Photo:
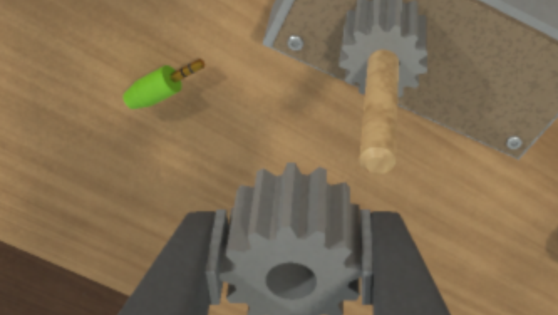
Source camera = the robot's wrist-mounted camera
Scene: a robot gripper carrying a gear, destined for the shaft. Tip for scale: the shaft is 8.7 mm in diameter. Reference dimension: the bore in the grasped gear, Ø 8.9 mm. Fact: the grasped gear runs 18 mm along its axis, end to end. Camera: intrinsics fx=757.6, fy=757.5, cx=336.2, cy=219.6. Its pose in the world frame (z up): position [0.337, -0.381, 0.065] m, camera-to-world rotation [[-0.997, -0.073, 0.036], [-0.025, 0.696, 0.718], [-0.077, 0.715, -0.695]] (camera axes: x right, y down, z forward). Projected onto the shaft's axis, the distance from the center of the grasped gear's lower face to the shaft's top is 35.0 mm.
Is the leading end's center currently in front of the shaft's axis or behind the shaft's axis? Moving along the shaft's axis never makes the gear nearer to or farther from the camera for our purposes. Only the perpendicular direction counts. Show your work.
Leading end at (295, 215), shaft at (377, 165)
Gap along the axis ≈ 35.0 mm
Pushed straight on, it lands at (313, 104)
Its miss has a component of 53.9 px toward the viewer
Scale that way ≈ 3.35 px/mm
Offset = 53.9 / 3.35 = 16.1 mm
Answer: in front
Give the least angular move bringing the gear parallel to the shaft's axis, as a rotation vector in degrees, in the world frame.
[-7, 4, 0]
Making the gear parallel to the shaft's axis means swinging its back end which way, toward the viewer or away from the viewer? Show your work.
If it were straight, the gear would be seen about 46° from end-on
It's seen about 39° from end-on
Its back end leans 46 - 39 = 7° toward the viewer, so its leading end points away from the viewer
Answer: away
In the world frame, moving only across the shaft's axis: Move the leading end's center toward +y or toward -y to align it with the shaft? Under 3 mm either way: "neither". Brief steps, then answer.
Move to the right ≈ 16.1 mm, along [-1.00, 0.05, 0.00]
Move away from the viewer ≈ 16.1 mm, along [0.05, 1.00, 0.00]
y: 16.1 × 0.05 + 16.1 × 1.0 = 16.9 mm
Answer: +y
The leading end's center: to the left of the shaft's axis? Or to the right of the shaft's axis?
left
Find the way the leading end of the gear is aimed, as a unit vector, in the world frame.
[0.07, 0.11, -0.99]
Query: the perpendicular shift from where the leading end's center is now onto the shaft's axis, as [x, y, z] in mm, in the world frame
[-15.3, 16.9, 0.0]
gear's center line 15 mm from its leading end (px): (292, 268)
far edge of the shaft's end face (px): (376, 173)
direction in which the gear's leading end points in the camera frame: [0.00, -0.63, 0.77]
